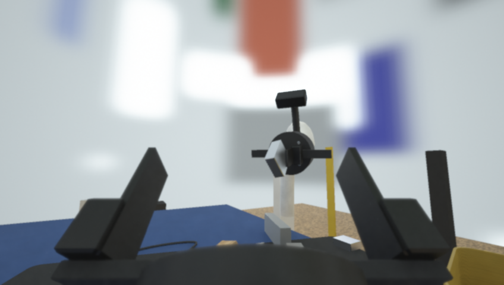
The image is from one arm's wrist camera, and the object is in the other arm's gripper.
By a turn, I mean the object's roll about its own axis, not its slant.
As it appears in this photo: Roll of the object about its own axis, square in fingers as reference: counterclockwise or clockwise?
Counterclockwise
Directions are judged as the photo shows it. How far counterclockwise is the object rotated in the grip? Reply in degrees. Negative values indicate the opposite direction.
13
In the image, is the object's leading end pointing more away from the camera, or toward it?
Toward
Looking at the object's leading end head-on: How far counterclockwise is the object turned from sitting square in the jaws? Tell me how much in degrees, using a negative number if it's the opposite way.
13
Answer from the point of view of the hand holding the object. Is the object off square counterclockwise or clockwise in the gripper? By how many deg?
Clockwise, 13 deg
